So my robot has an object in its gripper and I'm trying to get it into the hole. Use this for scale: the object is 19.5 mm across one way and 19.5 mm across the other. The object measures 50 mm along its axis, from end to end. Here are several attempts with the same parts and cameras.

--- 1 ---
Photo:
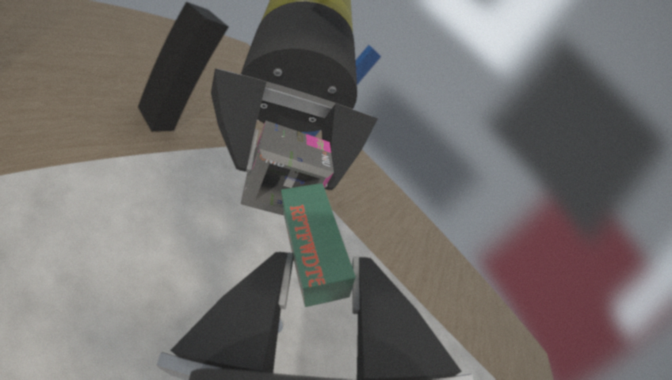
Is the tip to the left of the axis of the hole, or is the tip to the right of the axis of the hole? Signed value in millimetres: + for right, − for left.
7.8
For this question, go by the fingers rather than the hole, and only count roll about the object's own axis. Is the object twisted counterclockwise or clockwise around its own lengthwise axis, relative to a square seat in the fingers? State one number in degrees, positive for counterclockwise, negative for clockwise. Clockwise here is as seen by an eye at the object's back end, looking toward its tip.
-1
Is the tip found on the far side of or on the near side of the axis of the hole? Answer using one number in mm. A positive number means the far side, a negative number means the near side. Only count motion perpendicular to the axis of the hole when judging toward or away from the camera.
3.1

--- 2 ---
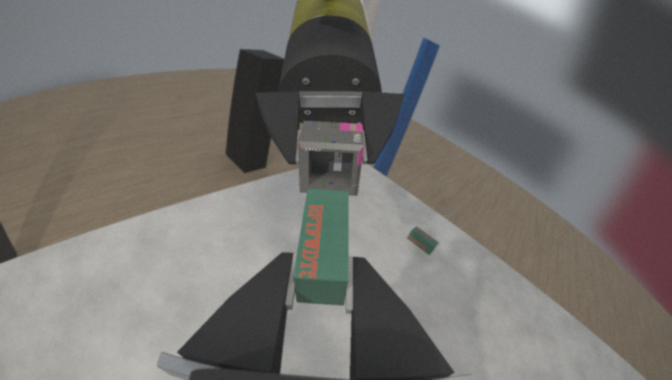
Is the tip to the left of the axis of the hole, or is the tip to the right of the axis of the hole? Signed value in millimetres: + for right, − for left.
0.0
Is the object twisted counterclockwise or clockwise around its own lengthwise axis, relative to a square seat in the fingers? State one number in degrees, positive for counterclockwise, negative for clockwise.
0
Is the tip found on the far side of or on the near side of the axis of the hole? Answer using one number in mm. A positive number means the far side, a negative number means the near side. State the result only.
0.0

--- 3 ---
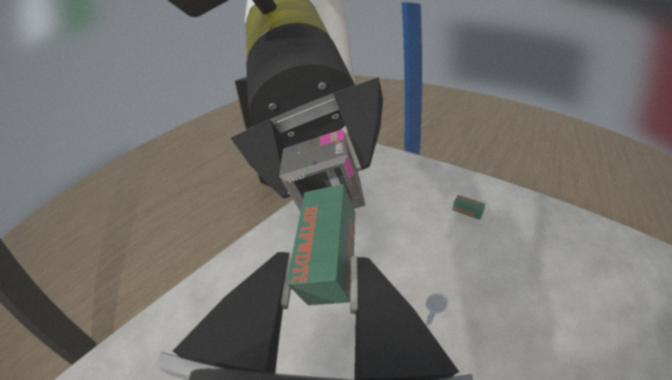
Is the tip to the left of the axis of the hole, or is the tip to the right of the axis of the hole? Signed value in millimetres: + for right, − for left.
2.9
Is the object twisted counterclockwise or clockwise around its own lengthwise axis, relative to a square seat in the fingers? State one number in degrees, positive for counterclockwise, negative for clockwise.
22
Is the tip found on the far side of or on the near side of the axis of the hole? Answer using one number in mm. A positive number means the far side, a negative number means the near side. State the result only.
-3.0

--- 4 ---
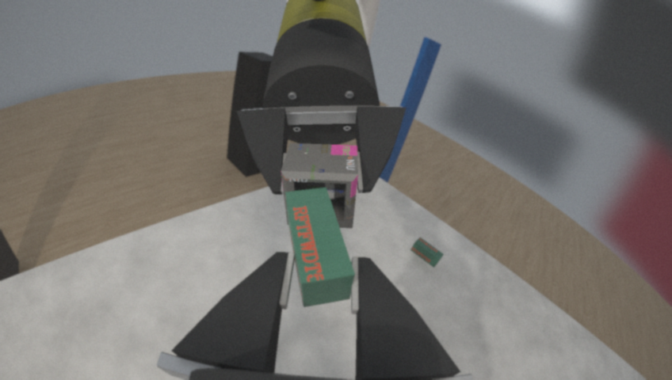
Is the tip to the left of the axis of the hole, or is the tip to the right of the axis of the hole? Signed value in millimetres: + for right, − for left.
-6.7
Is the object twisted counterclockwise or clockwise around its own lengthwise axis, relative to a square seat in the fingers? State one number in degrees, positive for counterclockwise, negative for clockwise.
0

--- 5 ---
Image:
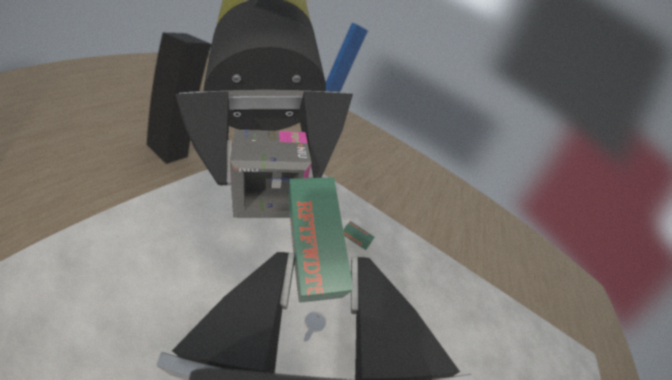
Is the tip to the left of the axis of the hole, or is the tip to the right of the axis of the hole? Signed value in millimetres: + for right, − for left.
18.8
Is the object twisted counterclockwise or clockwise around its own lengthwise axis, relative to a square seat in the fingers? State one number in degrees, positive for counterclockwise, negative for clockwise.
-8
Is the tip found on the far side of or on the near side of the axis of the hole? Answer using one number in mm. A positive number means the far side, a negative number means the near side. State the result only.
-2.3

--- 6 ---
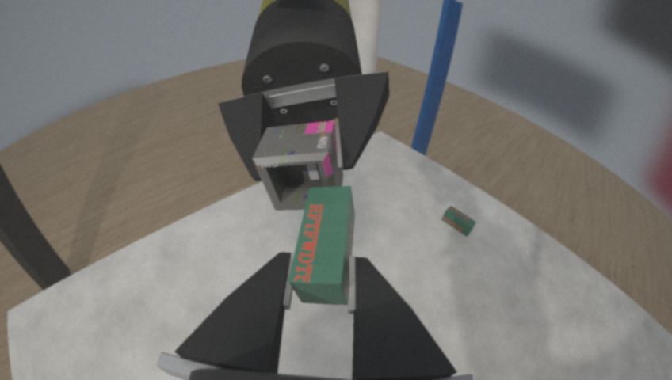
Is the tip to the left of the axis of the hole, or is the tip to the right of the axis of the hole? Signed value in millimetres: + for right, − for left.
18.6
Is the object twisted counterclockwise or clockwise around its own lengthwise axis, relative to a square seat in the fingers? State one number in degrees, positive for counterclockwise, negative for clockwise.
11
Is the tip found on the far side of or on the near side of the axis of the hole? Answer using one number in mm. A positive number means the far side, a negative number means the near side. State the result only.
3.8

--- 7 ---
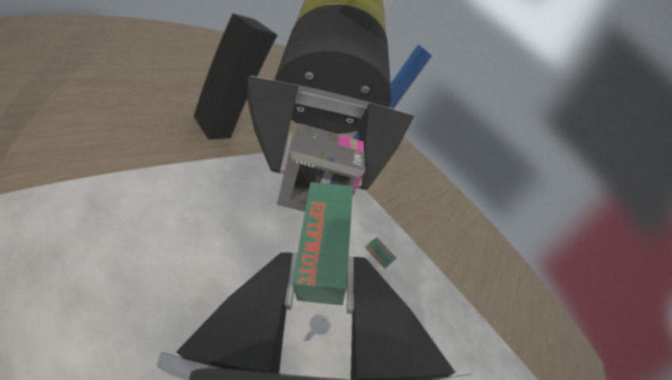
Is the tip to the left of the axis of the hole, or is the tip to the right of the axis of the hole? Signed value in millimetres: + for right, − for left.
6.3
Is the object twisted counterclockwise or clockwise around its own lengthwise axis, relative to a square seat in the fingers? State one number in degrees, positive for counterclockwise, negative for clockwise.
0

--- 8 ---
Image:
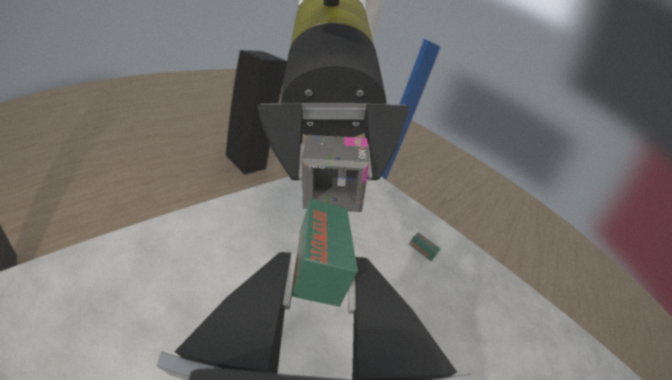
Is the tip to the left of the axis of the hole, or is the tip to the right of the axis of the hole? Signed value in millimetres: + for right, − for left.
-4.8
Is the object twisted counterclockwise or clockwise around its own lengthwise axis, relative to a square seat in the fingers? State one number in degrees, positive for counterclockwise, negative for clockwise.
-15
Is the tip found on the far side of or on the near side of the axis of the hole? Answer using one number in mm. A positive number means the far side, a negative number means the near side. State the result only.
4.2
